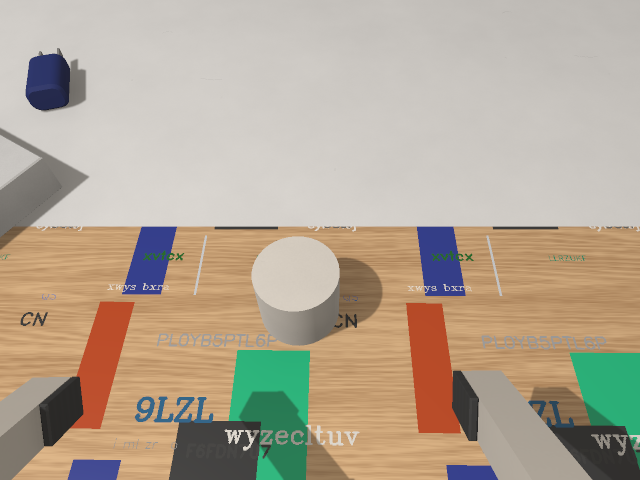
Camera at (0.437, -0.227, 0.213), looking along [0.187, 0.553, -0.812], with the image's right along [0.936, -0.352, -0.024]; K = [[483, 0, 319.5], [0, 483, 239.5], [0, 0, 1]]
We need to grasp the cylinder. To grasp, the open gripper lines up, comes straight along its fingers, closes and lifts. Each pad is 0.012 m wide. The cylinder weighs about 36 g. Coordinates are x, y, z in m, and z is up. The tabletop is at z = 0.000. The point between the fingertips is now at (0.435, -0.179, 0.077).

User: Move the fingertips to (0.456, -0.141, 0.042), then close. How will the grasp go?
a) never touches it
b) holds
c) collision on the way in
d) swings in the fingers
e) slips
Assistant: a

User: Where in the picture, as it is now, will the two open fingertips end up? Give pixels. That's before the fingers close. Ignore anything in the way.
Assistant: (167, 315) and (434, 310)

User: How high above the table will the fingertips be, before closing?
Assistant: 0.042 m
